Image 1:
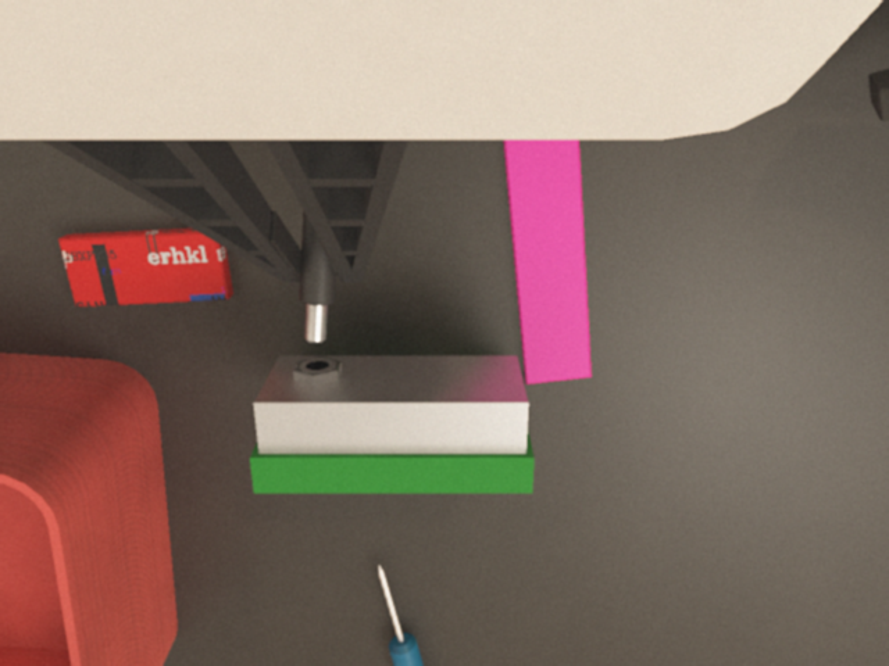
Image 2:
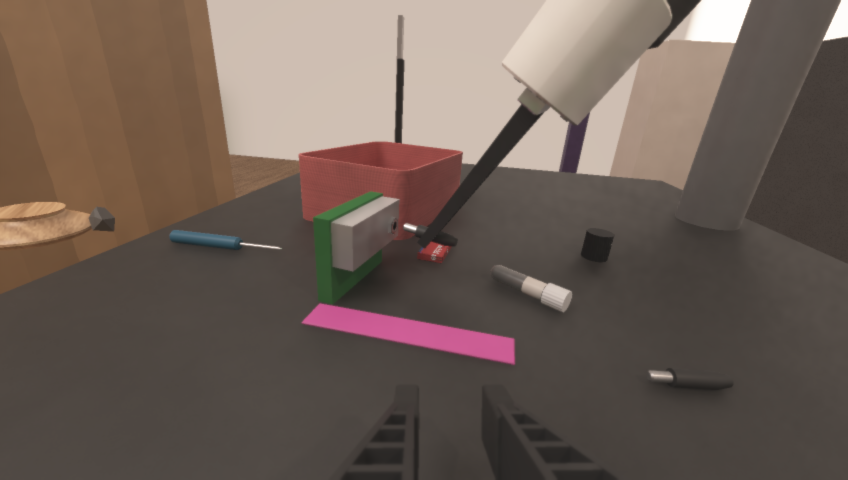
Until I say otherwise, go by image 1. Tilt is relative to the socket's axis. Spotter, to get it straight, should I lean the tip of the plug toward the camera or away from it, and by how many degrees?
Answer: Away from the camera, 3°
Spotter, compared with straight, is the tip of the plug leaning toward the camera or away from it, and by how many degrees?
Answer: Toward the camera, 3°
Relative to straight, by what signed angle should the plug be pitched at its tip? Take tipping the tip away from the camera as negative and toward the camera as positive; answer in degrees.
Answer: -3°
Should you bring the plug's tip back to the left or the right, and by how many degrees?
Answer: The right, 7°
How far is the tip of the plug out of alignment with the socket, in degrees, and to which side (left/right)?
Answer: 7 degrees, left
